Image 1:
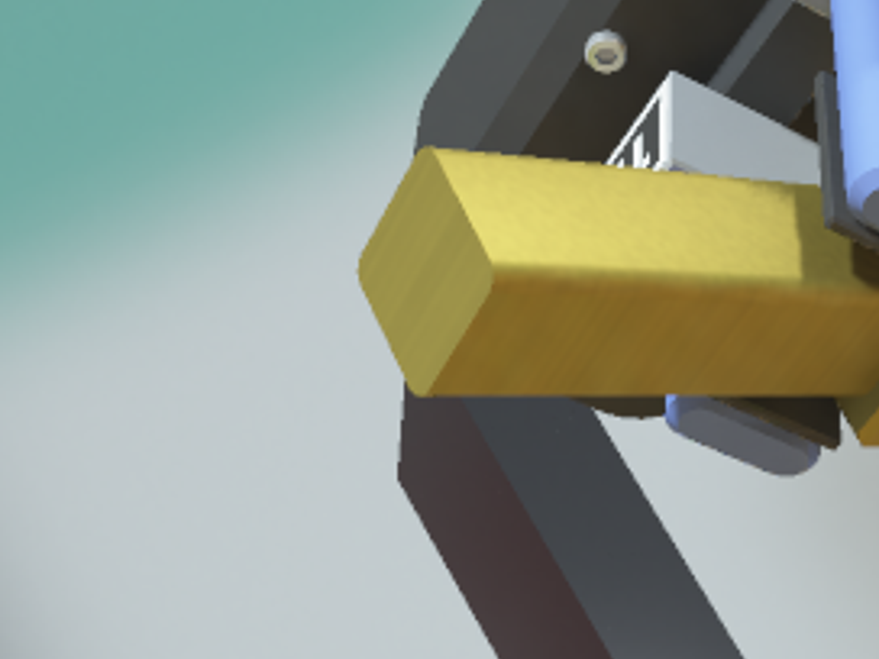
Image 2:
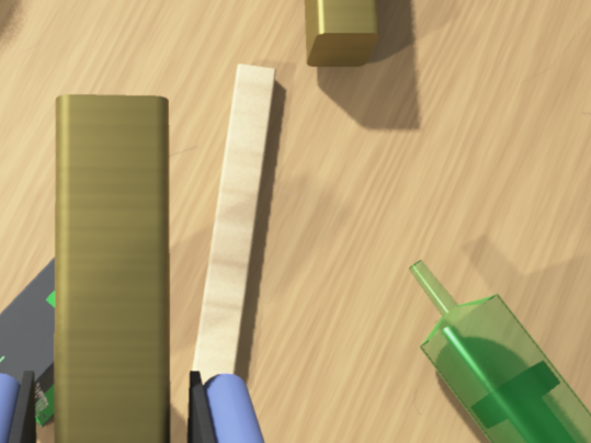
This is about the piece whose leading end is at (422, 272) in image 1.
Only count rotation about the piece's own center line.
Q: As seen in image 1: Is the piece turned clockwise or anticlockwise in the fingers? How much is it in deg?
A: anticlockwise, 2.9°
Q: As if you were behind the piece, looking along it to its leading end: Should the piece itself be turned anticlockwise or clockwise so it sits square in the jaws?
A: anticlockwise
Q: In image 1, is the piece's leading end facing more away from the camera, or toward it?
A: toward
